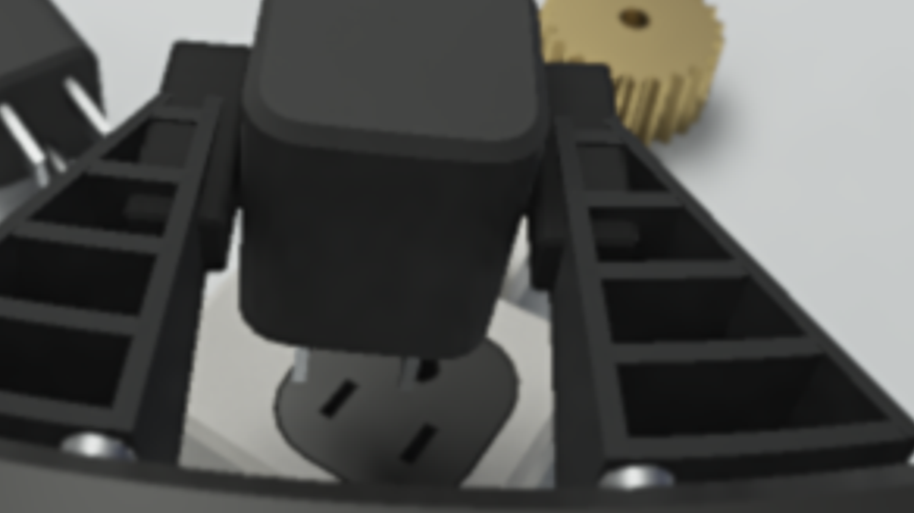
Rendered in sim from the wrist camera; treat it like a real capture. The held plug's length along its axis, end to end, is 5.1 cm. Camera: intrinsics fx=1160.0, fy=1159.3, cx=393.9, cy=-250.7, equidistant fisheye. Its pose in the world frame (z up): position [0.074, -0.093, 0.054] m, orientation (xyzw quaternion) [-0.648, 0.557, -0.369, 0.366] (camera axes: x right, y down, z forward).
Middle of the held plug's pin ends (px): (356, 332)
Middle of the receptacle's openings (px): (398, 395)
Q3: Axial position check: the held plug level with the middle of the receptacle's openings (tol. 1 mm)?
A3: No
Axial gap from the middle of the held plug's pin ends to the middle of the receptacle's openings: 18 mm
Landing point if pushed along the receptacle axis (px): (349, 404)
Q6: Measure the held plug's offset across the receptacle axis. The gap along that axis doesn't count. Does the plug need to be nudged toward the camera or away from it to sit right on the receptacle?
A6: Away from it
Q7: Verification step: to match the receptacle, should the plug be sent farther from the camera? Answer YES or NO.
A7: YES
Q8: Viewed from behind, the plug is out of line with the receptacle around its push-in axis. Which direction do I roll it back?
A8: Clockwise
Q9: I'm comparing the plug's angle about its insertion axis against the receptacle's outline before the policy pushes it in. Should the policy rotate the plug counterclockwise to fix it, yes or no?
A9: No.
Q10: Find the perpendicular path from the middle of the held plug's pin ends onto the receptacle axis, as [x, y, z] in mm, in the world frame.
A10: [2.4, -6.4, 0.0]
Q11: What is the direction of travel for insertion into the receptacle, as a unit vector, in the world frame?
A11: [0.00, 0.00, -1.00]
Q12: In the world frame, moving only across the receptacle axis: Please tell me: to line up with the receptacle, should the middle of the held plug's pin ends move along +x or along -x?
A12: +x
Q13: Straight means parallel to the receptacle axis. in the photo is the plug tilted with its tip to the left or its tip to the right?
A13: left
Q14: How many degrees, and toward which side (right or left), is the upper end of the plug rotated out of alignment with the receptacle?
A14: 2° to the right
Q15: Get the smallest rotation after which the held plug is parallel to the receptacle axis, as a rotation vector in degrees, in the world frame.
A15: [-2, 1, 0]
